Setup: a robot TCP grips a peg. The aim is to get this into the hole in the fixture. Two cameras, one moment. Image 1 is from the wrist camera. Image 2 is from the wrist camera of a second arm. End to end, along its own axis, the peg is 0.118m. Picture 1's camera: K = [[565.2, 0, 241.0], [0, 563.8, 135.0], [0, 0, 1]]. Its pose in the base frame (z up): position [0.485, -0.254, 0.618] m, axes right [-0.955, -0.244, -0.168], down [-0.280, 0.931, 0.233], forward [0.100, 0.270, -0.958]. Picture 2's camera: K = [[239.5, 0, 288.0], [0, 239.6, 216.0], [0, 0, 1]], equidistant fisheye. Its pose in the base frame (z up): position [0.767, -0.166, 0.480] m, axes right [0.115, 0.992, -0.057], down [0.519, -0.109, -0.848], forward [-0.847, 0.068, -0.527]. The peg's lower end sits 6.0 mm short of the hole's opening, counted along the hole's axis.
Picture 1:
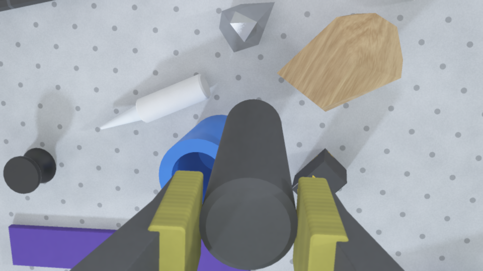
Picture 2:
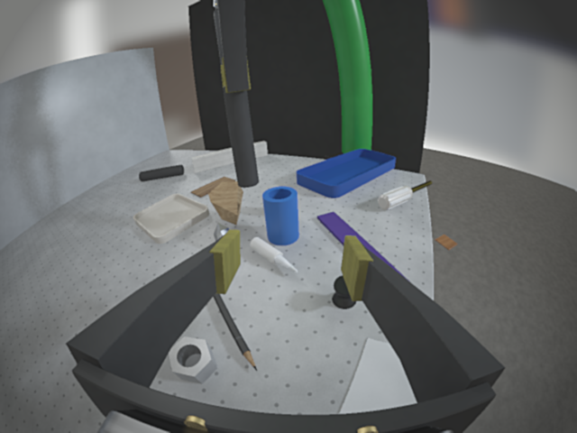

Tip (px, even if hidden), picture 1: (253, 126)
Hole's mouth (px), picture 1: (197, 178)
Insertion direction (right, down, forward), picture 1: [0.17, -0.23, 0.96]
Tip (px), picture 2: (248, 184)
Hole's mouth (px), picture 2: (279, 193)
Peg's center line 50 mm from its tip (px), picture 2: (242, 143)
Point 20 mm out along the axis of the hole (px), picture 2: (278, 177)
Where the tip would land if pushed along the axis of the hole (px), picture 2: (249, 189)
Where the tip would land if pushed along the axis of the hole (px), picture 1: (255, 123)
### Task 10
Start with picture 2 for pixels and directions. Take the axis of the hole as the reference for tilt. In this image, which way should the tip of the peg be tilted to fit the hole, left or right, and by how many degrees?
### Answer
Left, 2 degrees
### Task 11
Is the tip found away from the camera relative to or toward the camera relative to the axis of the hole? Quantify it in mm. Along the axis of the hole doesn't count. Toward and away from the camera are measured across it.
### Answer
Away, 21.2 mm
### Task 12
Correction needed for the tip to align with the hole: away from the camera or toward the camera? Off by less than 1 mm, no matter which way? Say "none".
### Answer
Toward
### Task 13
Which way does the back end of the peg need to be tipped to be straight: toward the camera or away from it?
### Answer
The back end needs to be tipped toward the camera.
